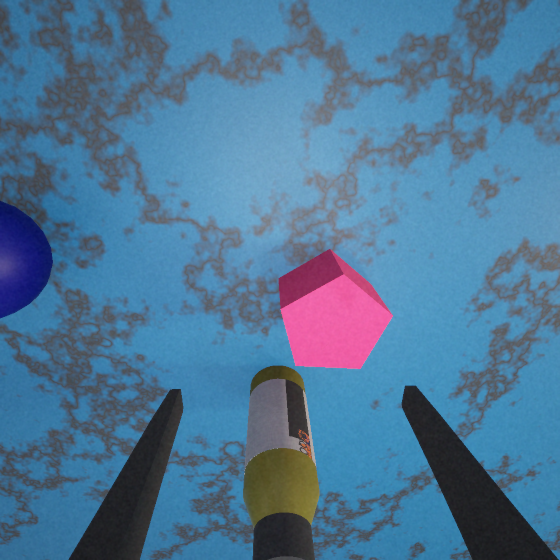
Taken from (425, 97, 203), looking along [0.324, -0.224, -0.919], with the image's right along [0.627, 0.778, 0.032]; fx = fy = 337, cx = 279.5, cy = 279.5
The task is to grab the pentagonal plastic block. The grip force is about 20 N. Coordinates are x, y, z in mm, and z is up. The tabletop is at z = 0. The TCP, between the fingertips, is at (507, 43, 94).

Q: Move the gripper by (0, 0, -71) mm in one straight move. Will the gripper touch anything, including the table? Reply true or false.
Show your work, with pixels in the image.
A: Path of the gripper's tip: (293, 396) to (285, 312)
Height above the table: 94 mm to 23 mm
After 52 mm, a finger hits the pentagonal plastic block at (367, 336).
Answer: true
